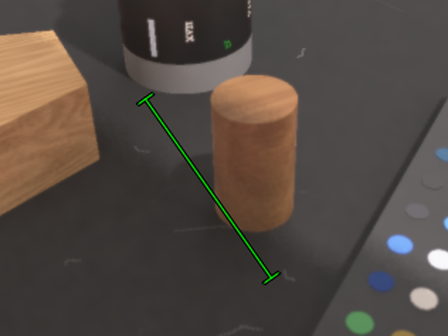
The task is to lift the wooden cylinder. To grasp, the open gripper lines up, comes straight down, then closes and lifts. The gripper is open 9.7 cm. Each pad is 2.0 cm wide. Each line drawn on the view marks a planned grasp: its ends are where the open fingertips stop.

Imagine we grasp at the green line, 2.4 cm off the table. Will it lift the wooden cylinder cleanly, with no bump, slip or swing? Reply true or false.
false
